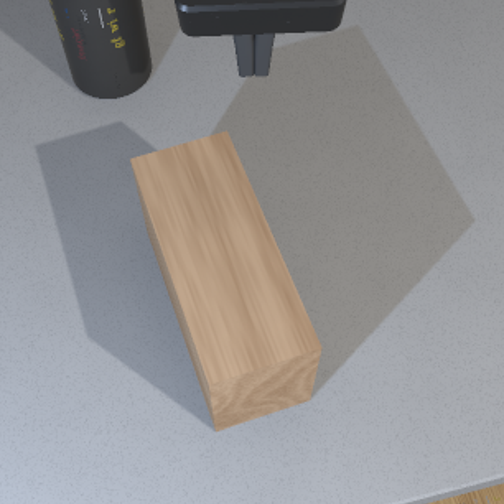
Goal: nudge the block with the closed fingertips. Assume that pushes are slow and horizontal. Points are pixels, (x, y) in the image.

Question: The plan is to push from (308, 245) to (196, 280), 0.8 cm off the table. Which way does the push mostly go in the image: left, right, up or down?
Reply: left

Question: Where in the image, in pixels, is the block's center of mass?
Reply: (221, 281)

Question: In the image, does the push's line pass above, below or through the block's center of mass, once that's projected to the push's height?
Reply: Above it

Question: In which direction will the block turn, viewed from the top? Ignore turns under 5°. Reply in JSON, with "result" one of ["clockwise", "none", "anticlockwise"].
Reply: {"result": "anticlockwise"}
